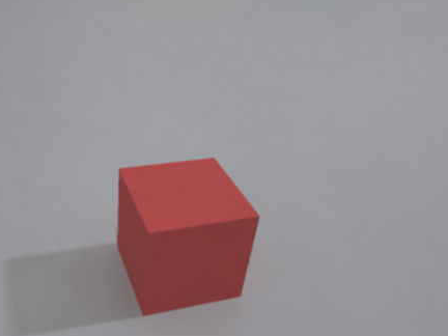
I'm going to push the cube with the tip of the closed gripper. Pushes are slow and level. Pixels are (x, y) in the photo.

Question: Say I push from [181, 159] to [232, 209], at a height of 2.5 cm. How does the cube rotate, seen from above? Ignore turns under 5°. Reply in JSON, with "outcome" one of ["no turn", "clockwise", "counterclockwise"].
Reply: {"outcome": "clockwise"}
